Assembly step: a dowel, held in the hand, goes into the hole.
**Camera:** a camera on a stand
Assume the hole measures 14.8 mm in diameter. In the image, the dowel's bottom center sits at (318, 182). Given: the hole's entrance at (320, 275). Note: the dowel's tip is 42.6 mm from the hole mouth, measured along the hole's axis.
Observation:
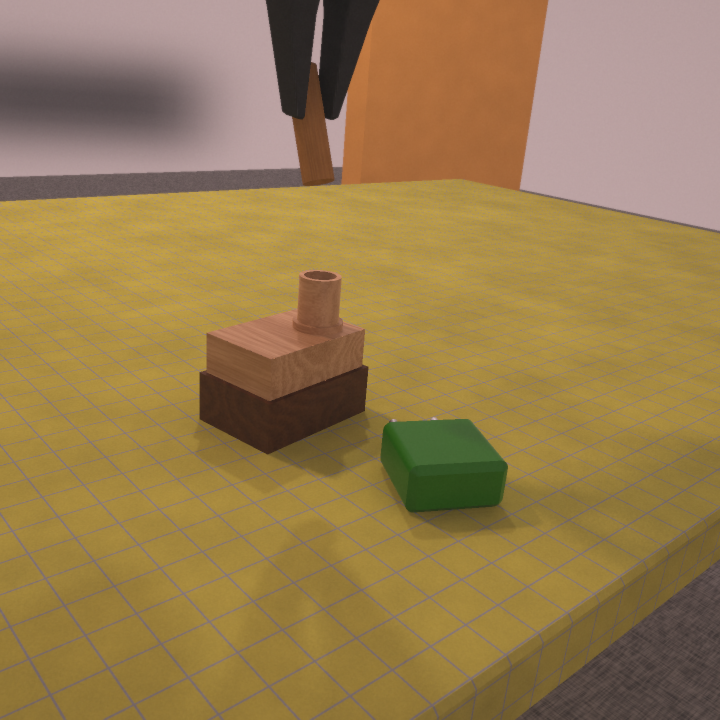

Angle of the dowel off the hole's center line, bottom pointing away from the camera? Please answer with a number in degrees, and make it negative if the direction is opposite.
-18
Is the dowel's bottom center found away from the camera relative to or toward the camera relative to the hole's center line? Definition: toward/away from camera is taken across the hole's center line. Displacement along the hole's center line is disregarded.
toward
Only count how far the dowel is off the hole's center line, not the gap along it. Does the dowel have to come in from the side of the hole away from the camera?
No
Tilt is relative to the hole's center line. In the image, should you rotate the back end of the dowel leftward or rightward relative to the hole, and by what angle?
Rightward, 12°
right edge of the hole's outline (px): (336, 276)
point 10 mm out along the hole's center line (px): (321, 253)
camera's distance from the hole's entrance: 34.0 cm
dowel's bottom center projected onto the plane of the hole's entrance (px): (313, 281)
